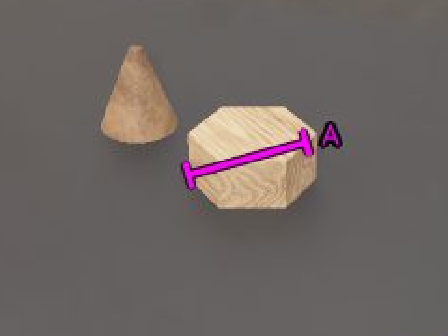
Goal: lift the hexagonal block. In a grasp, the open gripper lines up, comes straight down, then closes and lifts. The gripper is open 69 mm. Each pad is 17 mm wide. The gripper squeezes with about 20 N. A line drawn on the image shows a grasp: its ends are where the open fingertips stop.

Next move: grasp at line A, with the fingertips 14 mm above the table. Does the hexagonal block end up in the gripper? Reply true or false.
true
